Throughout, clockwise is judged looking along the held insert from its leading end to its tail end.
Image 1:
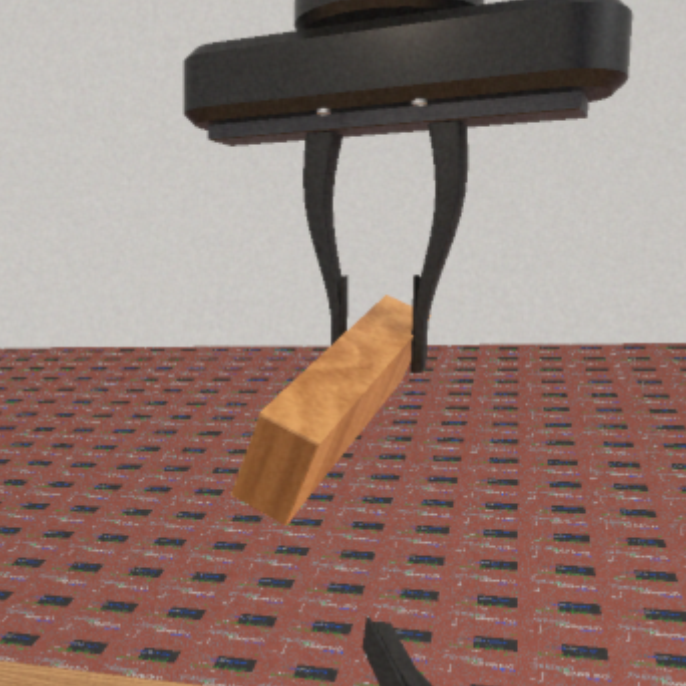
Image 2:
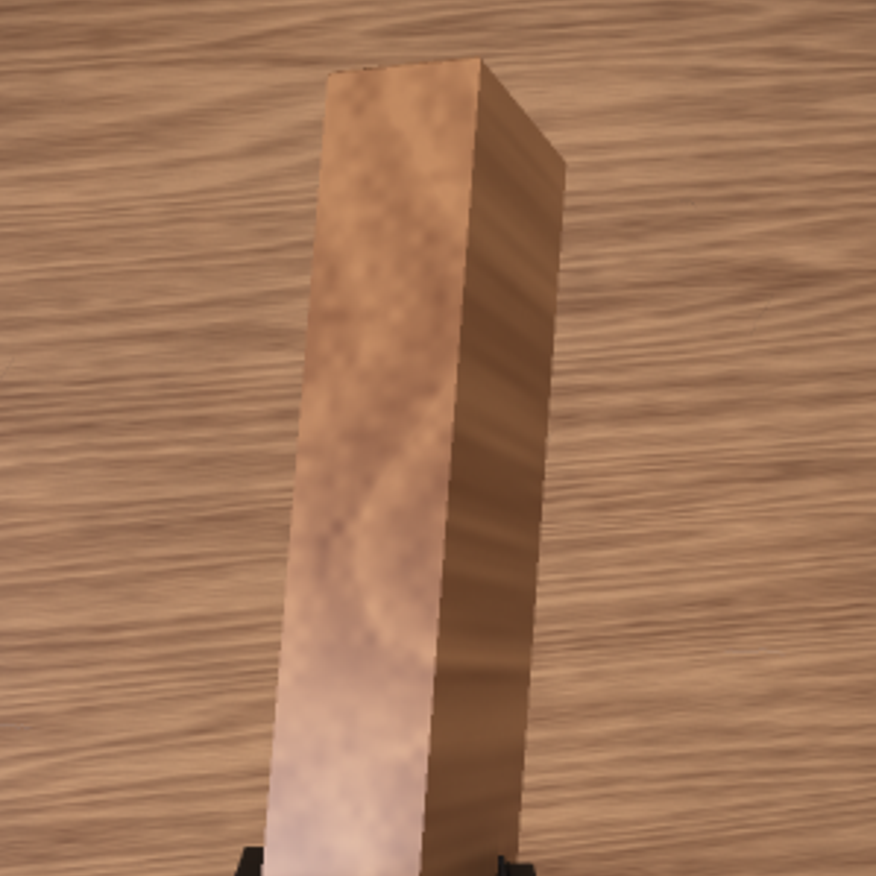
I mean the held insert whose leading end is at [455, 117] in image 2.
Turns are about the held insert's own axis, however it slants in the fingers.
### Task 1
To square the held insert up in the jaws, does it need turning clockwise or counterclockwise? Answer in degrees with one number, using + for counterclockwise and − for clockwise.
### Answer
25
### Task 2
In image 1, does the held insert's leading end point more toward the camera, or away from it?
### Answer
toward
